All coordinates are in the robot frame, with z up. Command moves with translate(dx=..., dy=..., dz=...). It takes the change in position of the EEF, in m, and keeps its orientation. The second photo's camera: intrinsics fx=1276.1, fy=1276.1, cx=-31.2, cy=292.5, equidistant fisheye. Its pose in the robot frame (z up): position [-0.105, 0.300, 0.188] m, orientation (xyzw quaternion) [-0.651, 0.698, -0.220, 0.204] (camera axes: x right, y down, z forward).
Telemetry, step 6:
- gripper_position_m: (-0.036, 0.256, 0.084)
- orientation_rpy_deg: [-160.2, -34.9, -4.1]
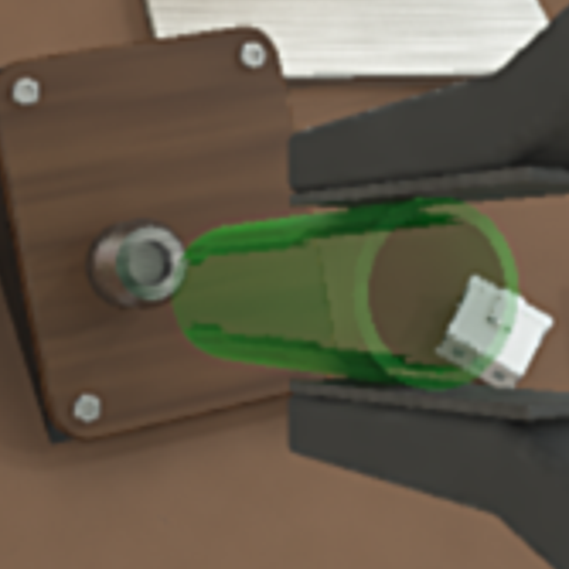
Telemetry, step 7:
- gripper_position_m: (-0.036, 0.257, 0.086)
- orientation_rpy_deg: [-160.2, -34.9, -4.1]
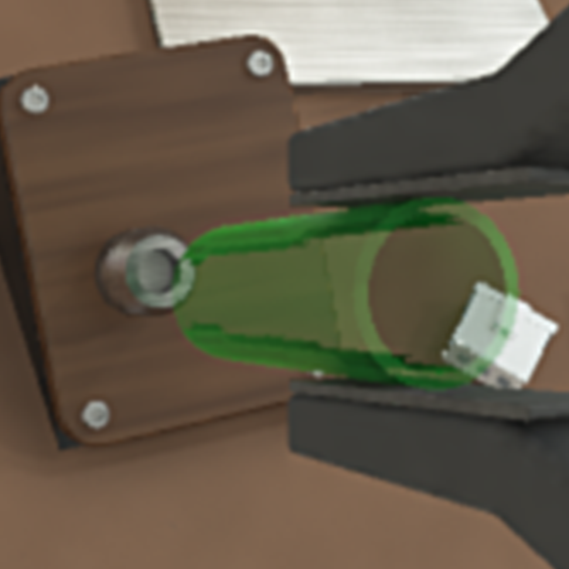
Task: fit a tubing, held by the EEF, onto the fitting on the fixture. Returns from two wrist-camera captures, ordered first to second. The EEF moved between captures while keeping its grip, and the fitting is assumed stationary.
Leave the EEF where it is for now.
translate(dx=0.000, dy=0.000, dz=0.000)

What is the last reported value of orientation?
[-160.2, -34.9, -4.1]
